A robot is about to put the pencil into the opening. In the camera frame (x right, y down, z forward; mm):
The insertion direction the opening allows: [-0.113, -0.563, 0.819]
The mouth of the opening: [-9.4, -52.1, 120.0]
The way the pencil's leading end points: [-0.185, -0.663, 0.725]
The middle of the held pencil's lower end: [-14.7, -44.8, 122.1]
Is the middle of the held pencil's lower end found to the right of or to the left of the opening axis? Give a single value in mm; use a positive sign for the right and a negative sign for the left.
-5.5
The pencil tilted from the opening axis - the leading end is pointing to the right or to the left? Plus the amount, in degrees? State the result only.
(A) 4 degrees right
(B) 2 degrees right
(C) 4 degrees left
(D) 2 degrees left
C
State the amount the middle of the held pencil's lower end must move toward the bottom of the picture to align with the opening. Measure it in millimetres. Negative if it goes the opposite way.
-7.2
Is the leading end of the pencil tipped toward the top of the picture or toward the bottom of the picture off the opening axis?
up
